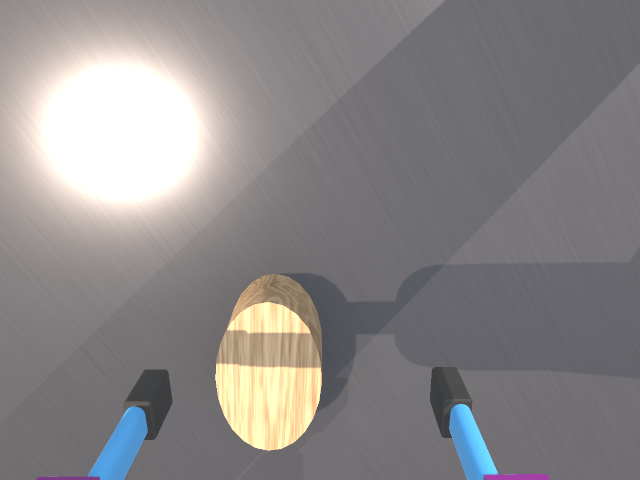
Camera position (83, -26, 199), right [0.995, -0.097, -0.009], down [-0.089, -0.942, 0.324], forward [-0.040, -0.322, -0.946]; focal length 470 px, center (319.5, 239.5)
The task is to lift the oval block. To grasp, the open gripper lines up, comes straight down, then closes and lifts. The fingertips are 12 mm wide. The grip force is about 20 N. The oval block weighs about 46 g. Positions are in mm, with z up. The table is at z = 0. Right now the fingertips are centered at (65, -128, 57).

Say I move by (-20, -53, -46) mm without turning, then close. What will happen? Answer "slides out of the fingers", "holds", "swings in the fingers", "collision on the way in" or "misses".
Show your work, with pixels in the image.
Open fingertips: (180, 423) and (370, 422)
Their height above the table: 11 mm
Way in: clear.
The fingers overlap it by 18 mm from their tips.
They meet a corner or a slope.
That's too steep for friction to hold.
Answer: slides out of the fingers

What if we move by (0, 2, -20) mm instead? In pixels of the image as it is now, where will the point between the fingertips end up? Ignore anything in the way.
(302, 350)

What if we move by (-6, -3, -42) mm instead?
(291, 333)
